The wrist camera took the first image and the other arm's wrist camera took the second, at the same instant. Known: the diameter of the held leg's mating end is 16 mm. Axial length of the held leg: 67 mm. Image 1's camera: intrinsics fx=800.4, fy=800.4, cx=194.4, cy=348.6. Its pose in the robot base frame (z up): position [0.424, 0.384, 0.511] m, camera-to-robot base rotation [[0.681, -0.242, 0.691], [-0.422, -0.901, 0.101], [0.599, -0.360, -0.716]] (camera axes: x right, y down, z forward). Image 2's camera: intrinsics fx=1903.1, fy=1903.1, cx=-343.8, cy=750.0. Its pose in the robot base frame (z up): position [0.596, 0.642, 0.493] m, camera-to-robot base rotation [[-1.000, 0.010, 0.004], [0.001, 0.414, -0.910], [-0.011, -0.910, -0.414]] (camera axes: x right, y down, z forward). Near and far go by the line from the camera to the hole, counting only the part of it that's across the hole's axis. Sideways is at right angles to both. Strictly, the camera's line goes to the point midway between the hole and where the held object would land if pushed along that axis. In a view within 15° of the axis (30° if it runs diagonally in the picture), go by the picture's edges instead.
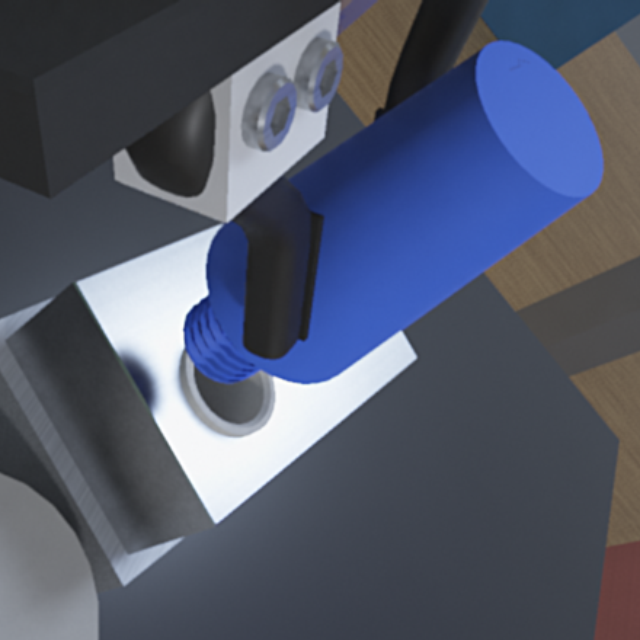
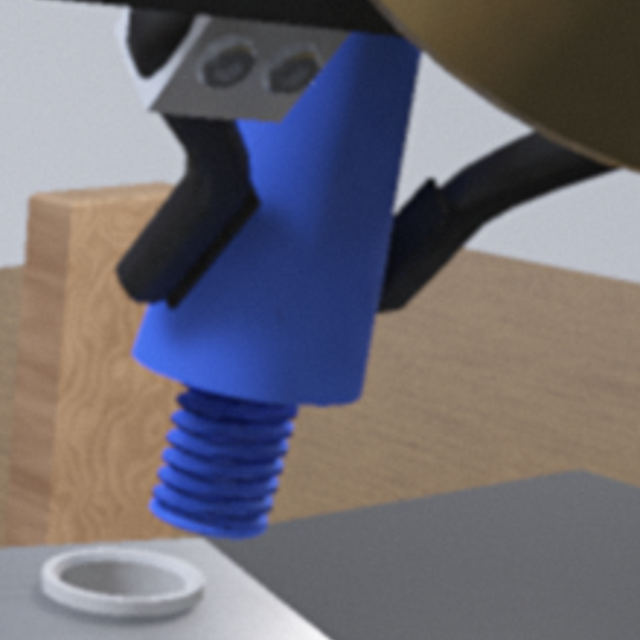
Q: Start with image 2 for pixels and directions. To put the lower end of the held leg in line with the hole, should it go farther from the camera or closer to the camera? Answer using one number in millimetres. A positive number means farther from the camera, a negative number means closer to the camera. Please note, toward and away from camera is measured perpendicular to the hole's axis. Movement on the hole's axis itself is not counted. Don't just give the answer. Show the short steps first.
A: Image 2: tip at (206, 519), hole at (123, 573)
Image 1: tip at (219, 342), hole at (232, 379)
Let g be the gap along the axis, d the offset away from image 2's camera, and s the offset to the right in image 2
s ≈ 10.2 mm
In image 2 it looks 8.0 mm out along the axis: 0.95 g + 0.32 d - 0.01 s = 8.0
In image 1 it looks -6.7 mm across the axis (down is positive): 0.94 d - 0.33 s = -6.7
Solving: g = 9.7 mm, d = -3.5 mm
Final answer: 3.5
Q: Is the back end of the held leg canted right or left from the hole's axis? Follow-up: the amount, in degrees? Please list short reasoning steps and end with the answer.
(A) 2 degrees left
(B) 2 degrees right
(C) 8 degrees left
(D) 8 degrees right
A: Tip at (206, 519)
50 mm back along its center line: (308, 133)
If it were straight, that would be at (251, 128)
The difference has a component of 57.9 px right
At about 8.52 px/mm, that's 57.9 / 8.52 = 6.8 mm
Its back end leans asin(6.8 / 50) = 8° that way, so its tip points left
Final answer: D
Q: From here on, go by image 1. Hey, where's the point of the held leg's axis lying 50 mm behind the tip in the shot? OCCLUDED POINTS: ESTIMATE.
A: (428, 196)
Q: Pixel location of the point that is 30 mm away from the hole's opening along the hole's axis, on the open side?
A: (349, 317)
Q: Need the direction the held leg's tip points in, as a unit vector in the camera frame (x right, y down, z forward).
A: [-0.49, 0.35, 0.80]
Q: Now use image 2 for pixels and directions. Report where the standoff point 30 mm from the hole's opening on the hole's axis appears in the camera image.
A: (143, 358)
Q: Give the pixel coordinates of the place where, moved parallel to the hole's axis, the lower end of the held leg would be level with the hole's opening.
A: (198, 588)
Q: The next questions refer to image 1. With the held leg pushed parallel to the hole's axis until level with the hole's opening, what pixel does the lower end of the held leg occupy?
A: (186, 361)
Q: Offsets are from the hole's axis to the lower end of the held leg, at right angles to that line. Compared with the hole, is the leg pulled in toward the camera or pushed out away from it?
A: Pulled in
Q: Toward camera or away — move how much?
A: 8.3 mm away from the camera.
